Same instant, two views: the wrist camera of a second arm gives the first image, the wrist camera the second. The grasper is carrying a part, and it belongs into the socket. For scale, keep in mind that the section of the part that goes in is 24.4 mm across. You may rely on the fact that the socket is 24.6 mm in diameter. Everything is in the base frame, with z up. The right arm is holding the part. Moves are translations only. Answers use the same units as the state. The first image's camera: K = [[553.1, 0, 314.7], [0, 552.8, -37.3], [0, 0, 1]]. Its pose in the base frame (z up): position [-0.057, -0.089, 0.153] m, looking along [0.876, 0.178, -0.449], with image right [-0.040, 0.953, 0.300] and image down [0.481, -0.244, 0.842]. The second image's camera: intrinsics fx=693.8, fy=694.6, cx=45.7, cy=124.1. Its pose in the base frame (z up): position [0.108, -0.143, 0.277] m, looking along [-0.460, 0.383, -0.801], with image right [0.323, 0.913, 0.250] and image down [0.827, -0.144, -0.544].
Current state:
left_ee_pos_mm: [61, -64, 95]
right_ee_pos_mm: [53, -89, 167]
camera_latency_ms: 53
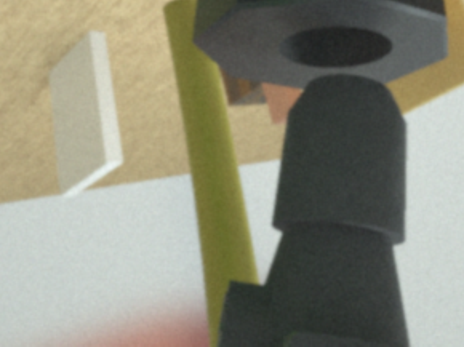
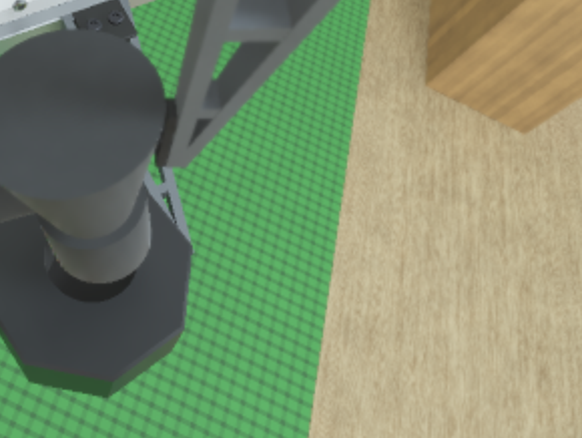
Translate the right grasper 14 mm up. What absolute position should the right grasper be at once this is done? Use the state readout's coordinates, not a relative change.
[53, -89, 181]
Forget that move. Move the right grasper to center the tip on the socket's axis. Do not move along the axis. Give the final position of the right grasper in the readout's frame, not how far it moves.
[52, -91, 166]
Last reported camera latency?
53 ms
